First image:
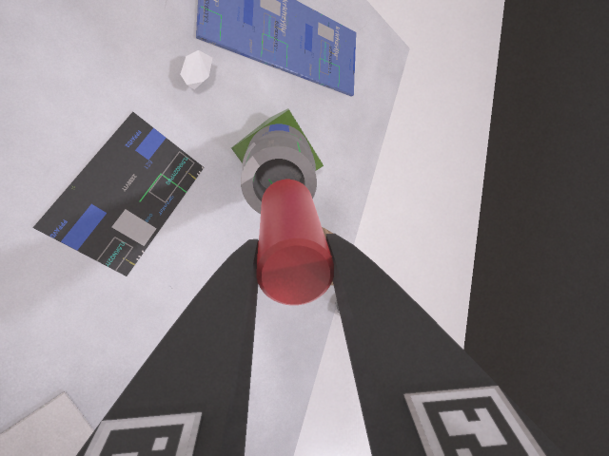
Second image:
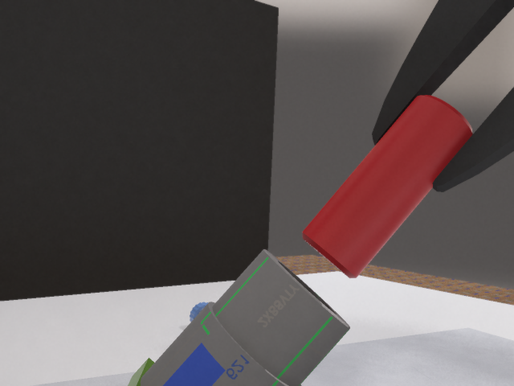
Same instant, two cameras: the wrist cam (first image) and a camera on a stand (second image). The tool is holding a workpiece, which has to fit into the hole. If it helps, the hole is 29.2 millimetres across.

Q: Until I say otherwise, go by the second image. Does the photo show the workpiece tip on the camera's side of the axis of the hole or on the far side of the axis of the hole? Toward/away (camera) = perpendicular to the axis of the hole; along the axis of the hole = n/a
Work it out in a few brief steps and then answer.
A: The second image: tip at [326, 258], hole at [307, 287]
The first image: tip at [287, 202], hole at [279, 184]
Let g be the gap along the axis, d the offset away from the second image's camera, and s the offset to the right in the second image
s ≈ -1.9 mm
In the second image it looks 13.1 mm out along the axis: 1.0 g + 0.04 d = 13.1
In the first image it looks 9.7 mm out along the axis: 0.31 g + 0.88 d + 0.35 s = 9.7
Solving: g = 12.8 mm, d = 7.3 mm
=> far side
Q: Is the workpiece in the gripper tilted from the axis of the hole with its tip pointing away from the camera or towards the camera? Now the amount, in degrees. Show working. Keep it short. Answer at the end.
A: If it were straight, the workpiece would be seen about 91° from end-on
It's seen about 91° from end-on
Its back end leans 91 - 91 = 0°
=> 0°
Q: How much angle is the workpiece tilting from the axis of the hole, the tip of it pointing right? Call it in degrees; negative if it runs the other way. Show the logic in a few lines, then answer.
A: Tip at [326, 258]
50 mm back along its center line: [409, 159]
If it were straight, that would be at [412, 161]
The difference has a component of 3.7 px left
At about 2.63 px/mm, that's 3.7 / 2.63 = 1.4 mm
Its back end leans asin(1.4 / 50) = 2° that way, so its tip points right
=> 2
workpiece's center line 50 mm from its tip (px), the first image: [292, 245]
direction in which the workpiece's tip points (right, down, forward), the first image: [-0.09, -0.40, 0.91]
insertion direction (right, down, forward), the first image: [-0.06, -0.41, 0.91]
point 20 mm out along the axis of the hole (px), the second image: [342, 247]
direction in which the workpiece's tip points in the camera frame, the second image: [-0.65, 0.76, -0.02]
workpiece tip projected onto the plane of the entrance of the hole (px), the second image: [303, 283]
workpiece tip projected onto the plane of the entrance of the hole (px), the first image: [286, 194]
